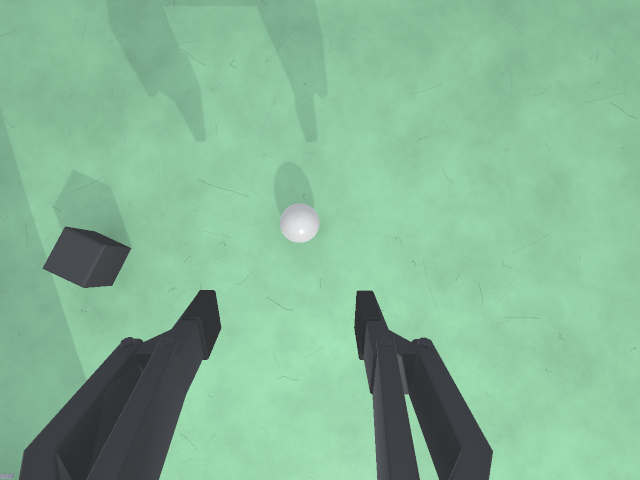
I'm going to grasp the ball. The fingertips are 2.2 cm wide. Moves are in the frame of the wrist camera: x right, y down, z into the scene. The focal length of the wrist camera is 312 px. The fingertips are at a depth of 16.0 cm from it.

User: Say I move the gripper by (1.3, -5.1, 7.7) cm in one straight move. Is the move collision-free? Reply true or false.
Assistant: true

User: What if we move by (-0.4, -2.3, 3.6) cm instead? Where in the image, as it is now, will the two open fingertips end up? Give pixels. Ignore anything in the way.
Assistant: (230, 259) and (342, 260)

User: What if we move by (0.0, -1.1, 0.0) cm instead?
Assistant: (218, 288) and (355, 288)

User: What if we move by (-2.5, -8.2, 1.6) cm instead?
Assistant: (183, 157) and (307, 158)

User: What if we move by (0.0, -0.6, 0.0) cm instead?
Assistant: (218, 297) and (355, 298)
